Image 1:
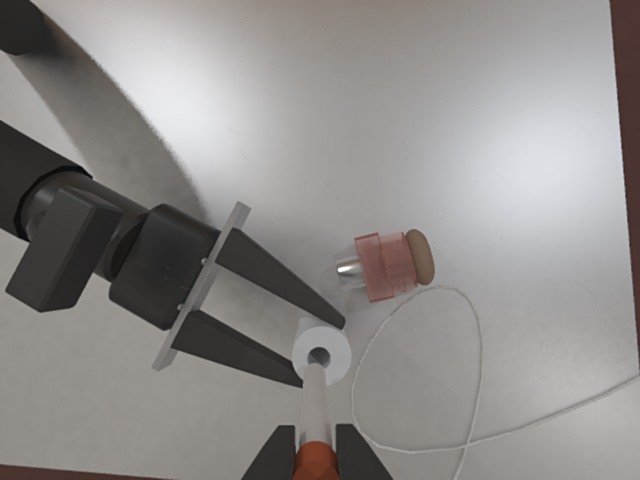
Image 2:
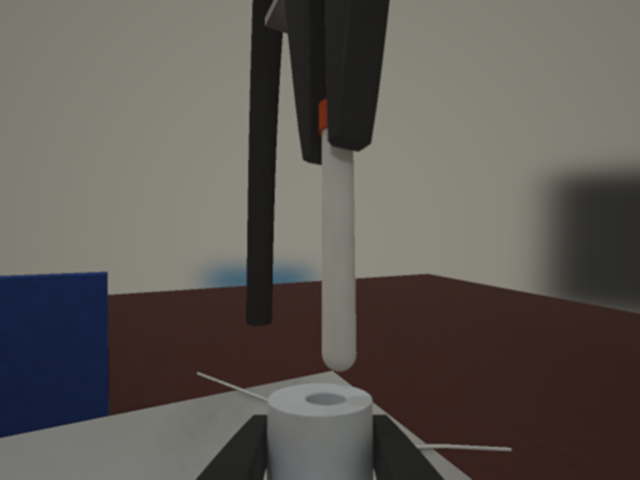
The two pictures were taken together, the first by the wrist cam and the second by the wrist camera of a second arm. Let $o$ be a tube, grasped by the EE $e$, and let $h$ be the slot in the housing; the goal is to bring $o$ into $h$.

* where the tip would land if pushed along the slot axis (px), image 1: [314, 365]
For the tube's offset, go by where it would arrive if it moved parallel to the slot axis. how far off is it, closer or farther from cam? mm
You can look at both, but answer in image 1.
farther, 3.7 mm
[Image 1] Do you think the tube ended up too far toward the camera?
No
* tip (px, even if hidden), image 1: [314, 370]
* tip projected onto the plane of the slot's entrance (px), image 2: [339, 398]
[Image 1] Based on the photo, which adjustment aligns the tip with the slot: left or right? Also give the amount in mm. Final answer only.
right, 3.0 mm
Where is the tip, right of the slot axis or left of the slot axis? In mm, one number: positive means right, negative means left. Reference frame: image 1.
-3.0
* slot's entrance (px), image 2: [326, 398]
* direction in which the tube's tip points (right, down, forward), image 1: [-0.02, 0.02, 1.00]
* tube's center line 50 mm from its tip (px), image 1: [315, 408]
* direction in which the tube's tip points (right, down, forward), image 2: [0.00, 0.99, -0.13]
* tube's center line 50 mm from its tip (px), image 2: [338, 233]
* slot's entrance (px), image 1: [319, 359]
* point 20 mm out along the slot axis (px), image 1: [319, 370]
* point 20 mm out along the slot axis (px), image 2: [326, 340]
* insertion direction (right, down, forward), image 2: [0.00, 0.99, -0.13]
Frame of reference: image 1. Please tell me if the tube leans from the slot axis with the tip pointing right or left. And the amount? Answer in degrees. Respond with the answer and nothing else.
0°
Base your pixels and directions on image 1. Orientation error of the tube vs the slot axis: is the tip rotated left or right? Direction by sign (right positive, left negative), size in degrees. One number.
0
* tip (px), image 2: [339, 370]
